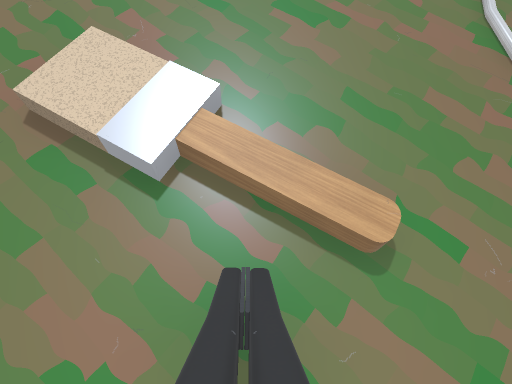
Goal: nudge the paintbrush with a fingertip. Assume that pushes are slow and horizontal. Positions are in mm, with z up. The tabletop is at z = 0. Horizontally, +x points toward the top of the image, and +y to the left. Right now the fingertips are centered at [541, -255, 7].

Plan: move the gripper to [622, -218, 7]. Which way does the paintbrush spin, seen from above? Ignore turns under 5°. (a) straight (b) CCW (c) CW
a

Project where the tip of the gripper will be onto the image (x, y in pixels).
[160, 93]

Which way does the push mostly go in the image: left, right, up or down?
up
